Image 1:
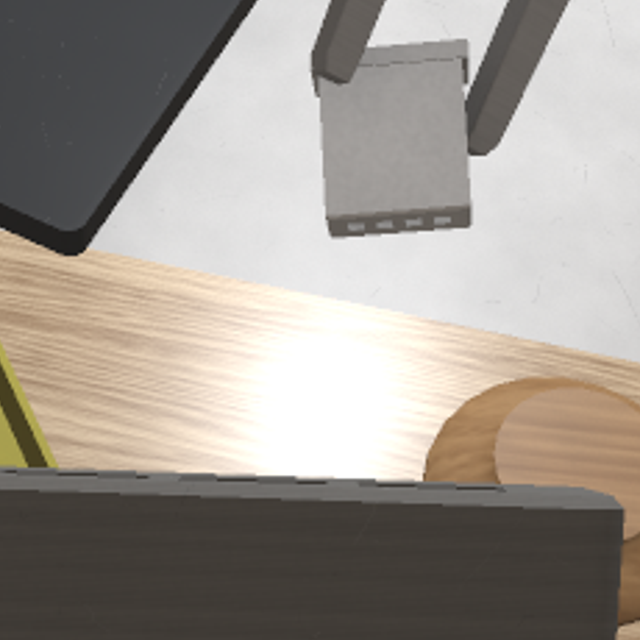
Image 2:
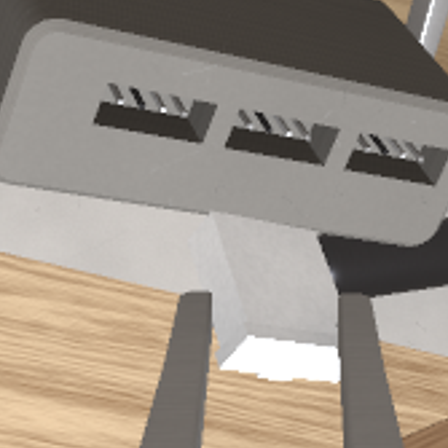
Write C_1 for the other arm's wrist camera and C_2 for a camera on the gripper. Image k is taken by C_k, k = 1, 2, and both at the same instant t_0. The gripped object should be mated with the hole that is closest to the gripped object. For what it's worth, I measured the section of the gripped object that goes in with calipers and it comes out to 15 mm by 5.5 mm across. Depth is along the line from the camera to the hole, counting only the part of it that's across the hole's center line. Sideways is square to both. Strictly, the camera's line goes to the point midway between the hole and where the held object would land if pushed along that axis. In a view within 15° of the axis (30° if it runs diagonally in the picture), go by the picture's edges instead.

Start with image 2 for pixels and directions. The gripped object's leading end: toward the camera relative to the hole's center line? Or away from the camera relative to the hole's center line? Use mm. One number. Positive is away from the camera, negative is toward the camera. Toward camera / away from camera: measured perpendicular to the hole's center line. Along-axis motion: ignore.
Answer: 3.2
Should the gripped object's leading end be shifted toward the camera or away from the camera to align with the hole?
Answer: toward
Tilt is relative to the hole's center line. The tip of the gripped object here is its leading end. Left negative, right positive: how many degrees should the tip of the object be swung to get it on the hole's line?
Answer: -8°
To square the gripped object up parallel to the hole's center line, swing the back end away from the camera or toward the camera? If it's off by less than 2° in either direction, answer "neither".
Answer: toward
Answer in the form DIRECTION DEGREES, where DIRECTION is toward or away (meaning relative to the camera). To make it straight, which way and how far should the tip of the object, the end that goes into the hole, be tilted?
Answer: away 15
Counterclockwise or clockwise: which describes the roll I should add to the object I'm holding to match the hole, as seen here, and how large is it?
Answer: Counterclockwise, 6°.
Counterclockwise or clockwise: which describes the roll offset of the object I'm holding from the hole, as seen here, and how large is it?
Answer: Clockwise, 6°.
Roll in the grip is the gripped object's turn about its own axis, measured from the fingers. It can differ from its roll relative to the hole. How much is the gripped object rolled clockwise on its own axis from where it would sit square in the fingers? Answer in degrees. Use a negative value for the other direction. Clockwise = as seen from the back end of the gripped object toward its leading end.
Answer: 33
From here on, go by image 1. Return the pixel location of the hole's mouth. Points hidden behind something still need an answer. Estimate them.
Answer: (430, 486)
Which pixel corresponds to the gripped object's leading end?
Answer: (399, 223)
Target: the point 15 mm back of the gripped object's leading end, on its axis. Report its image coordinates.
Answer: (391, 88)
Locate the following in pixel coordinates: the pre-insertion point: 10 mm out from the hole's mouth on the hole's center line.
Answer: (435, 392)
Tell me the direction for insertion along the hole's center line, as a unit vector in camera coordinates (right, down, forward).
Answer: [-0.04, 0.99, 0.15]
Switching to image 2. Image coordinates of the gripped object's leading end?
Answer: (251, 233)
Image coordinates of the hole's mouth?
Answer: (156, 114)
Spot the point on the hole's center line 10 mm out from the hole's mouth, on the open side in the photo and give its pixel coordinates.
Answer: (176, 153)
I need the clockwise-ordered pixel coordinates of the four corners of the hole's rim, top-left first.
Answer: (107, 82), (218, 104), (202, 144), (92, 124)
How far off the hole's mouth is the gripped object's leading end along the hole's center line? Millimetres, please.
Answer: 27.2 mm
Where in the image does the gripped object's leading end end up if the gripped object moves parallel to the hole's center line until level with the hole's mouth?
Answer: (187, 120)
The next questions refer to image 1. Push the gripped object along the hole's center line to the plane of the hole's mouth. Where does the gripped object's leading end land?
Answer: (388, 485)
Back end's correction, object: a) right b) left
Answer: a
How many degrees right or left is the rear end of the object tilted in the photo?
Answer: 6° left.
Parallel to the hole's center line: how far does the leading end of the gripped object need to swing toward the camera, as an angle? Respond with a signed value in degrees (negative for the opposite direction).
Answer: -16
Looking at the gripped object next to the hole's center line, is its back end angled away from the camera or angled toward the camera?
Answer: away
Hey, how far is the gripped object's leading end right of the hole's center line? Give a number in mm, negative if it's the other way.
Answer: -4.5
